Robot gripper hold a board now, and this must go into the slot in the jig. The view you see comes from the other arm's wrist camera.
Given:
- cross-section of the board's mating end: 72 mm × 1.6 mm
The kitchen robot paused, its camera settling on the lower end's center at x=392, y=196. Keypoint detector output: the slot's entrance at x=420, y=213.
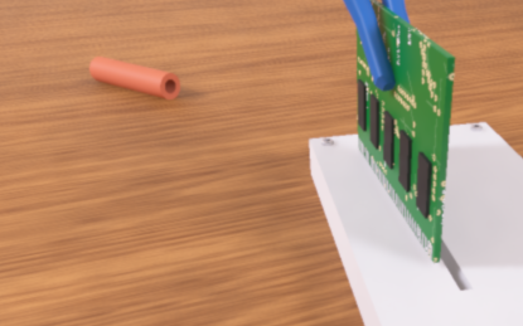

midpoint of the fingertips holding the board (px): x=401, y=83
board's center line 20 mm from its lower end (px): x=393, y=128
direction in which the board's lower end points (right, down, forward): [0.01, 0.81, 0.58]
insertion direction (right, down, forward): [0.01, 0.81, 0.58]
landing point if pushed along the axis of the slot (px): x=392, y=200
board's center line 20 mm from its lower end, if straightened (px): x=393, y=128
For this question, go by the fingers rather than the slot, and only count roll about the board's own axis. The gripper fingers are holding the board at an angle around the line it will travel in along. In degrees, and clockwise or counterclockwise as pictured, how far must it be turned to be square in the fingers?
2 degrees, counterclockwise
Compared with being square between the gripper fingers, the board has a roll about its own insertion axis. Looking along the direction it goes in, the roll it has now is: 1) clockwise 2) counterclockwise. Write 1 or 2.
1
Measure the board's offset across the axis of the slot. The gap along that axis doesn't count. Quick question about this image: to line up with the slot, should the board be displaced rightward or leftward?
It should be displaced rightward.
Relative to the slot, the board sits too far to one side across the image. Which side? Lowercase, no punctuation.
left
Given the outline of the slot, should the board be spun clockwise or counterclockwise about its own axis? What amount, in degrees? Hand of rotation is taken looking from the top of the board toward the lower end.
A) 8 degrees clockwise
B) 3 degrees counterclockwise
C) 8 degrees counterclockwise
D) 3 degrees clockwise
D
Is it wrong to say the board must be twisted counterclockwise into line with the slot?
Yes
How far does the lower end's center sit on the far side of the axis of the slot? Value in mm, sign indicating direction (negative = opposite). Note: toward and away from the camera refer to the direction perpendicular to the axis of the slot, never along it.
7.5
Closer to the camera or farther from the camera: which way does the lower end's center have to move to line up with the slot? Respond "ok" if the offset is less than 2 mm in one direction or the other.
closer
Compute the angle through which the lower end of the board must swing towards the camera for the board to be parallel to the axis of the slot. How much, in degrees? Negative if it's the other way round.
0
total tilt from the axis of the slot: 0 degrees
